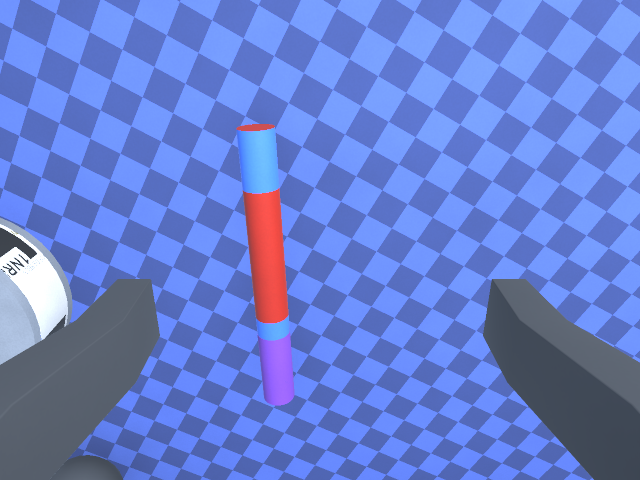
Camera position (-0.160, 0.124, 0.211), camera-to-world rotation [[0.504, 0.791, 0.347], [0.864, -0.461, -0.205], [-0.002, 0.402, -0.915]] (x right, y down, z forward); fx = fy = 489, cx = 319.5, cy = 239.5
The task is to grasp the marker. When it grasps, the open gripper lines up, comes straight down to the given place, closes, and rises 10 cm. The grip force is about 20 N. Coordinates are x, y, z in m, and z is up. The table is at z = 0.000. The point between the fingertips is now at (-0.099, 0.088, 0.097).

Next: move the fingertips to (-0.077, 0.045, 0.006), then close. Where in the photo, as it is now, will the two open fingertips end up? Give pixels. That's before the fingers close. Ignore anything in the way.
(172, 281) and (361, 281)

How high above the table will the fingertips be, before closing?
0.006 m

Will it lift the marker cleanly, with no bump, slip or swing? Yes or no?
Yes

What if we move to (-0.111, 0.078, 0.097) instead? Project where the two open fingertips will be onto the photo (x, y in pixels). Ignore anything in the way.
(97, 292) and (434, 291)

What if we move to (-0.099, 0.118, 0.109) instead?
(239, 280) and (617, 280)

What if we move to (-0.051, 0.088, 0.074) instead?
(261, 374) and (519, 374)
